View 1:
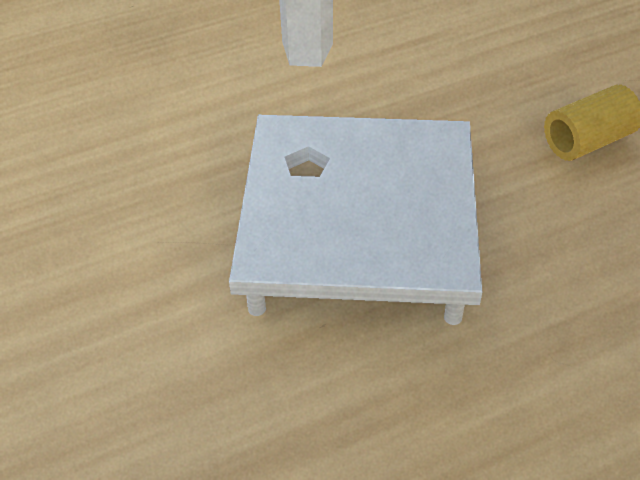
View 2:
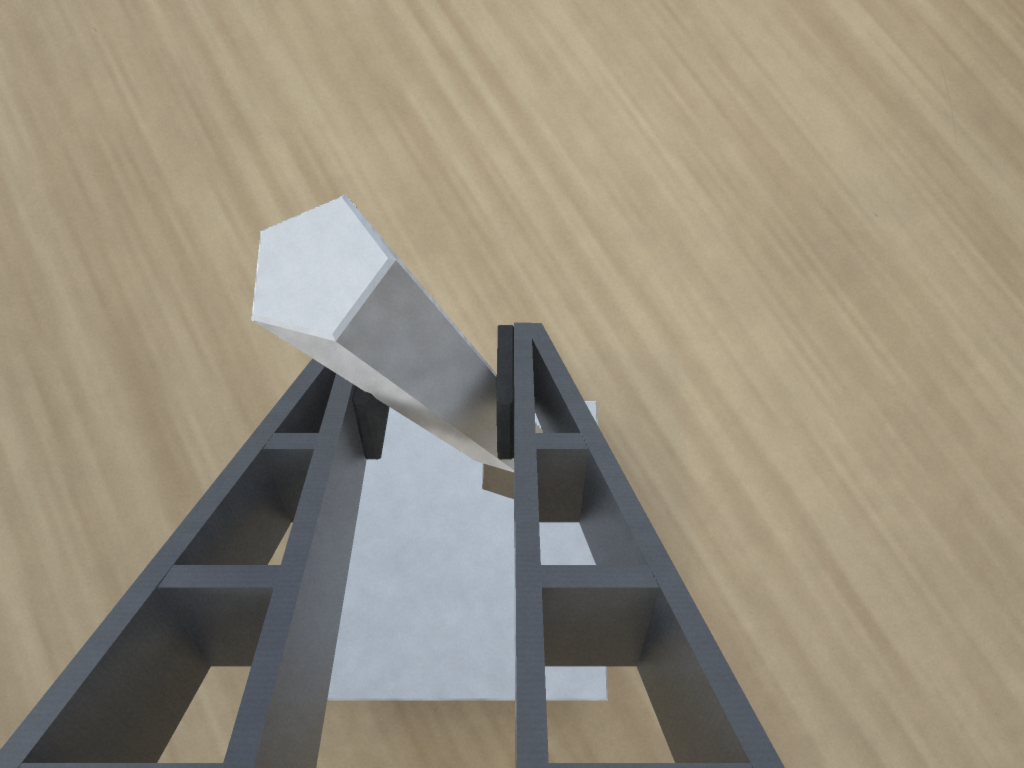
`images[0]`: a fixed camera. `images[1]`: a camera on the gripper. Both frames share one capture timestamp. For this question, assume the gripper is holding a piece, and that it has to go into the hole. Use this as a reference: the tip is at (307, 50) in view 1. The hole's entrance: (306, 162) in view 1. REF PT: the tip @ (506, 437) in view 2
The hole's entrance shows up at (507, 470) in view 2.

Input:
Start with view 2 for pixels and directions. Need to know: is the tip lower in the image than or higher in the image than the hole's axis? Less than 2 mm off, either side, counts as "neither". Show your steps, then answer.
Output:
Tip at (506, 437), hole at (507, 470)
Gap along the axis ≈ 40.3 mm
Pushed straight in, it lands at (507, 475)
Its miss has a component of 4.8 px down in the image
Scale that way ≈ 4.28 px/mm
Offset = 4.8 / 4.28 = 1.1 mm
Answer: neither

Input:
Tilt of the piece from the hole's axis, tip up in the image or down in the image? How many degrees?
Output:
1° up

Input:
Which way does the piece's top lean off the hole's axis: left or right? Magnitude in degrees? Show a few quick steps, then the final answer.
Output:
Tip at (506, 437)
50 mm back along its center line: (407, 348)
If it were straight, that would be at (505, 337)
The difference has a component of 98.5 px left
At about 8.97 px/mm, that's 98.5 / 8.97 = 11.0 mm
Its top leans asin(11.0 / 50) = 13° that way, so its tip points right
Answer: 13° left
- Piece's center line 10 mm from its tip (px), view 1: (306, 23)
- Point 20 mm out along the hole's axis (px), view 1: (304, 110)
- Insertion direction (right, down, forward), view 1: [0.01, 0.67, 0.75]
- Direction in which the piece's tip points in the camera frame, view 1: [0.01, 0.49, 0.87]
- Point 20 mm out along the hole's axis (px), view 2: (507, 453)
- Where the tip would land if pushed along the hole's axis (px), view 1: (310, 162)
